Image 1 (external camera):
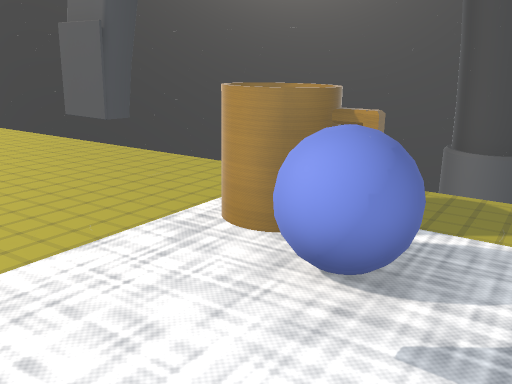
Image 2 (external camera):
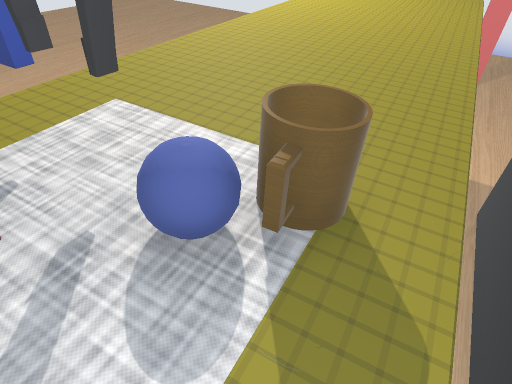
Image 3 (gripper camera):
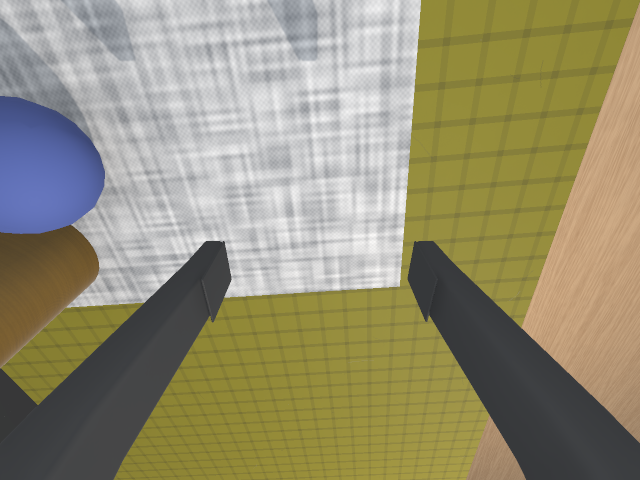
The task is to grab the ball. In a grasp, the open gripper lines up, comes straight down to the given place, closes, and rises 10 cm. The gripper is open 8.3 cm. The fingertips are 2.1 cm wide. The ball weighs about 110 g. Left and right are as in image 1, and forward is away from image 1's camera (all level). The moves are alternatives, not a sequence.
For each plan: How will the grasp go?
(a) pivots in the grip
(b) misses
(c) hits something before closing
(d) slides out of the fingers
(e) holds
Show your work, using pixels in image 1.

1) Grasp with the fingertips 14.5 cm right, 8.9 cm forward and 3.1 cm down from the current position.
Open fingertips: (368, 200) and (440, 166)
Their height above the table: 4.9 cm
Way in: clear.
The fingers overlap it by 1.5 cm from their tips.
They meet a corner or a slope.
That's too steep for friction to hold.
Answer: d

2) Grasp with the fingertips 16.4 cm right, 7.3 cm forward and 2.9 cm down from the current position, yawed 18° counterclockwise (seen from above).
Open fingertips: (476, 214) and (465, 166)
Their height above the table: 5.1 cm
Way in: clear.
Between the pads: nothing. They close 1.0 cm to the side of it.
Answer: b

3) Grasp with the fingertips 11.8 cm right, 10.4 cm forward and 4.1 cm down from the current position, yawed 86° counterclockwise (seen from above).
Open fingertips: (272, 178) and (426, 211)
Their height above the table: 3.9 cm
Way in: clear.
The fingers overlap it by 3.1 cm from their tips.
Width at the pads: 6.9 cm
Once gripped, the pads press on it about 10° from head-on.
Weight: about 110 g
Center of mass: (347, 199), 0.6 cm horizontally from the middle of where it's gripped
The pads can hold that.
Answer: e
